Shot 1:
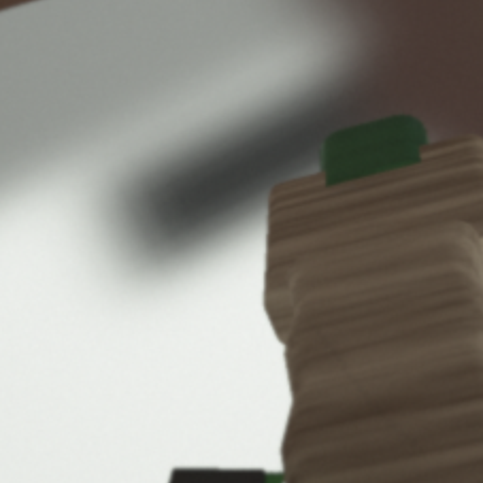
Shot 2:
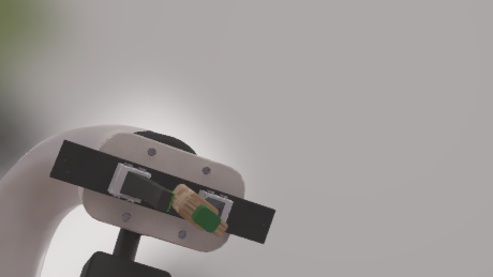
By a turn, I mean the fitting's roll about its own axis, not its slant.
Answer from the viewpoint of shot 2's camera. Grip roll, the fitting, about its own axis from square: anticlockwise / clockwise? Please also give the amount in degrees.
18 degrees clockwise
